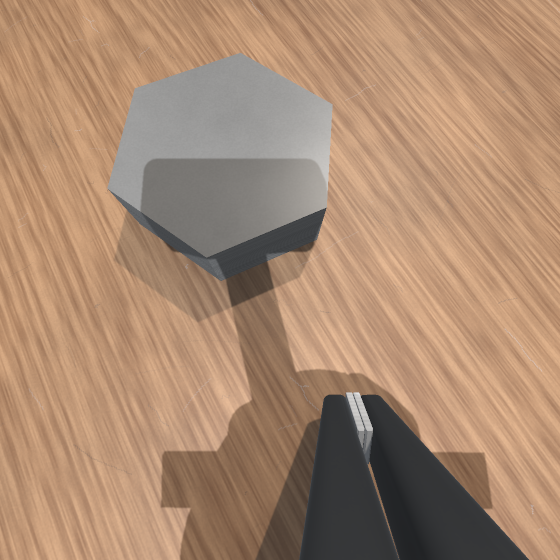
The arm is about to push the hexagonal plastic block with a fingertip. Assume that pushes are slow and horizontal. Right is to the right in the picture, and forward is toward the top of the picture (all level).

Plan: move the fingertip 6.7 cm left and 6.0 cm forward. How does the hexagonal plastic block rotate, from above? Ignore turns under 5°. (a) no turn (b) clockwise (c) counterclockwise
b
